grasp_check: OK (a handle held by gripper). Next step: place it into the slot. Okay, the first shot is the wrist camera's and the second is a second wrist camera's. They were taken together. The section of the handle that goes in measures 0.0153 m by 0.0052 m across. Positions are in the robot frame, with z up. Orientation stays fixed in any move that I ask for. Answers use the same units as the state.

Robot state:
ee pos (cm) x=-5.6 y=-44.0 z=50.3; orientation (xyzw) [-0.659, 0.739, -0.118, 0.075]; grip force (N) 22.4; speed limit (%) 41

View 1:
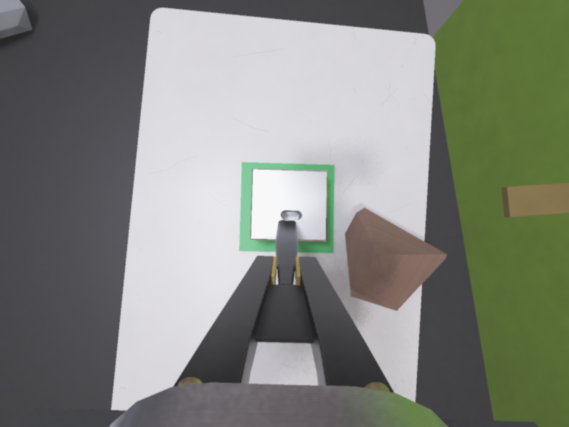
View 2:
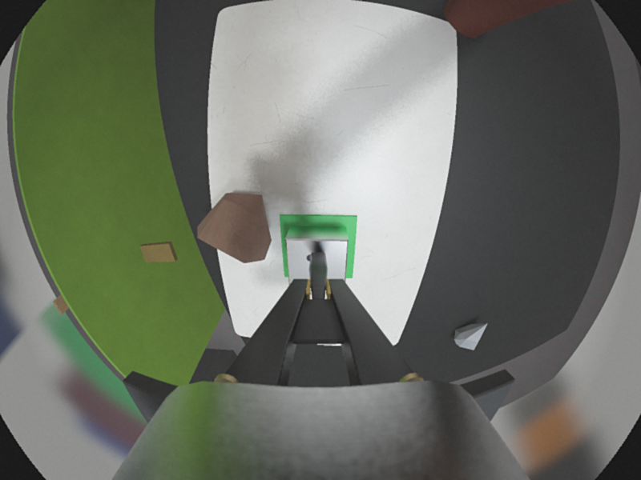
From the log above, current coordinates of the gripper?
x=-5.6 y=-44.0 z=50.3
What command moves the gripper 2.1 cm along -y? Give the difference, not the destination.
x=0.0 y=-2.1 z=0.0
